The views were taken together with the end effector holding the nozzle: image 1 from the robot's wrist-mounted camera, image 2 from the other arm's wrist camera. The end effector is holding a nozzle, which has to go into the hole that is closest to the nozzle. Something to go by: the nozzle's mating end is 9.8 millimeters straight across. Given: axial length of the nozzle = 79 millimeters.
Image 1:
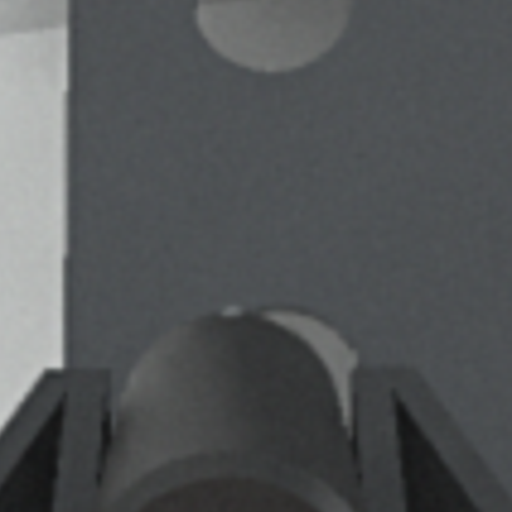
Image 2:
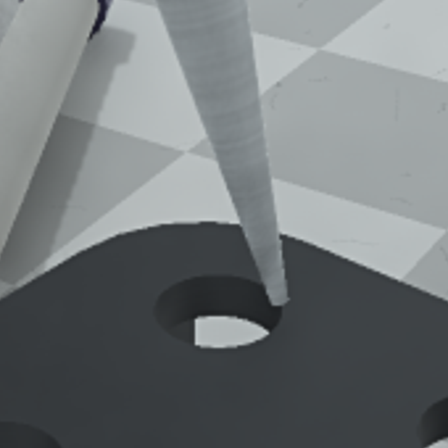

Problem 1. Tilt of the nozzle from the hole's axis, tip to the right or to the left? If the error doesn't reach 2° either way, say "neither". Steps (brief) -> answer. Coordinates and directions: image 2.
Tip at [279, 301]
30 mm back along its center line: [213, 44]
If it were straight, that would be at [290, 50]
The difference has a component of 76.8 px to the left
At about 9.85 px/mm, that's 76.8 / 9.85 = 7.8 mm
Its rear end leans asin(7.8 / 30) = 15° that way, so its tip points to the right
Answer: Right

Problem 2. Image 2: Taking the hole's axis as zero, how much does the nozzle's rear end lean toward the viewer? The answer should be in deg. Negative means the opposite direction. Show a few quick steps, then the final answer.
If it were straight, the nozzle would be seen about 56° from end-on
It's seen about 65° from end-on
Its rear end leans 65 - 56 = 9° away from the viewer, so its tip points toward the viewer
Answer: -9
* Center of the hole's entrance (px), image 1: [278, 389]
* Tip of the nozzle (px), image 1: [232, 319]
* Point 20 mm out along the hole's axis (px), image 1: [269, 367]
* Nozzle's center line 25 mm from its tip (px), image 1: [231, 378]
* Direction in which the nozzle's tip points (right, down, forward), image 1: [-0.01, -0.01, 1.00]
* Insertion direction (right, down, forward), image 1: [0.04, 0.28, 0.96]
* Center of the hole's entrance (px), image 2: [218, 309]
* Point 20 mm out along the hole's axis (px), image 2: [219, 152]
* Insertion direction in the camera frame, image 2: [-0.01, 0.76, 0.65]
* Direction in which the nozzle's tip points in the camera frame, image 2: [0.25, 0.82, 0.52]
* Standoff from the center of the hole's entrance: 1.7 mm
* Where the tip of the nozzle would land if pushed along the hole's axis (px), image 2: [279, 314]
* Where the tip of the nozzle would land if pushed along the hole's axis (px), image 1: [233, 321]

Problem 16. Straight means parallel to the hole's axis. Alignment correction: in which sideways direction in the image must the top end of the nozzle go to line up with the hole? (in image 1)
Left

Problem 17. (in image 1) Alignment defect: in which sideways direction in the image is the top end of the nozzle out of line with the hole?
Right
